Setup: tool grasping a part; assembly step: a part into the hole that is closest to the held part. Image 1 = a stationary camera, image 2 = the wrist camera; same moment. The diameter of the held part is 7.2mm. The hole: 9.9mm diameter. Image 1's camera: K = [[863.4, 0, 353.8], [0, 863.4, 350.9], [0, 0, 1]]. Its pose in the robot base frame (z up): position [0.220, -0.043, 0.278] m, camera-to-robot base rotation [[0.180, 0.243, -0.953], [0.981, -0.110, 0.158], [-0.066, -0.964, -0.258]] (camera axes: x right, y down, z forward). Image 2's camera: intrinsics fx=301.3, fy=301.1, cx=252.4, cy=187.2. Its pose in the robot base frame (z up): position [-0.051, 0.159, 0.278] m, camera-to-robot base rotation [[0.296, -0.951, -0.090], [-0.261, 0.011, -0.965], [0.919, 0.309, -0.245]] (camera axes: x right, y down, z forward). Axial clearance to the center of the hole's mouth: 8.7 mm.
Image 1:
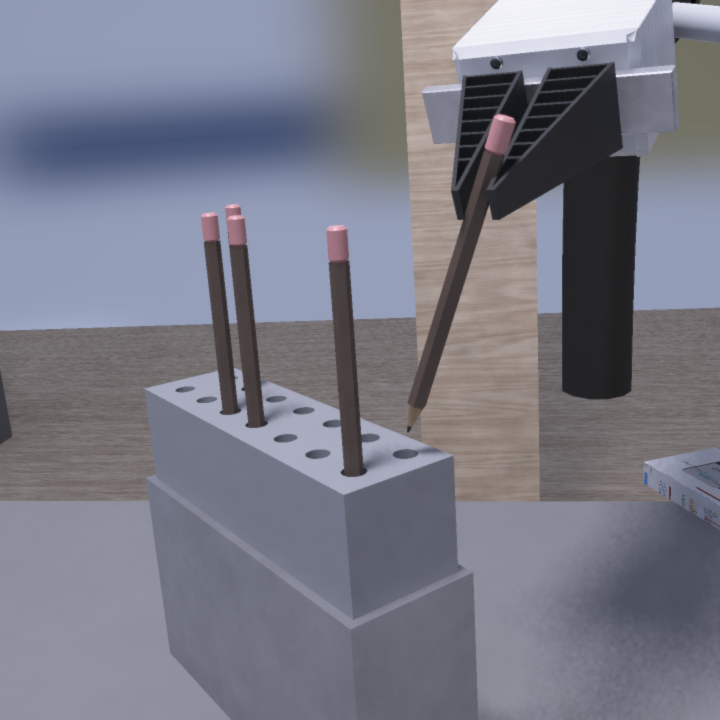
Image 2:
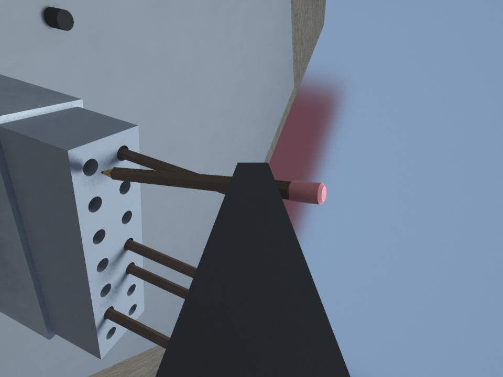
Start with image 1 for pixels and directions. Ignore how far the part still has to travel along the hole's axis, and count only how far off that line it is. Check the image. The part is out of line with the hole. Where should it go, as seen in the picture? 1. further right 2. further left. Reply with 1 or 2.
2
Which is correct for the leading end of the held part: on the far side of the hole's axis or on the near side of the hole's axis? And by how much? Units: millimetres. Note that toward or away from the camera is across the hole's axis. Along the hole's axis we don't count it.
far side, 0.4 mm
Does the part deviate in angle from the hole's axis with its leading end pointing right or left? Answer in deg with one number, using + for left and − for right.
18
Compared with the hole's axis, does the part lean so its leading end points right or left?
left
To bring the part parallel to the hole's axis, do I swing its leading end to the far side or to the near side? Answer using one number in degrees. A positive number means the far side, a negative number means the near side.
-9
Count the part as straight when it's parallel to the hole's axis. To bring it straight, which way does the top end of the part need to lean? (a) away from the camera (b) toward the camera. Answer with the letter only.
a
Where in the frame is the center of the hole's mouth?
(405, 453)
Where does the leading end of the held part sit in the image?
(407, 432)
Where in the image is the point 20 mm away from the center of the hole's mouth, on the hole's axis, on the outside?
(402, 404)
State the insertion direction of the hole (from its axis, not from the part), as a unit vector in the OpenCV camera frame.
[0.07, 0.96, 0.26]
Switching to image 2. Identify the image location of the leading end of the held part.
(101, 172)
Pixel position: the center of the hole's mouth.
(90, 167)
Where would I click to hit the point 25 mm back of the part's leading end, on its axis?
(132, 175)
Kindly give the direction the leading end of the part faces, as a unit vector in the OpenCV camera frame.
[-0.86, -0.09, 0.50]
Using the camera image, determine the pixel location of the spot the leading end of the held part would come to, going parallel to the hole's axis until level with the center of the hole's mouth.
(88, 167)
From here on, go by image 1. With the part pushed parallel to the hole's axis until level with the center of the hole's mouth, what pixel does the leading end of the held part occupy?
(409, 453)
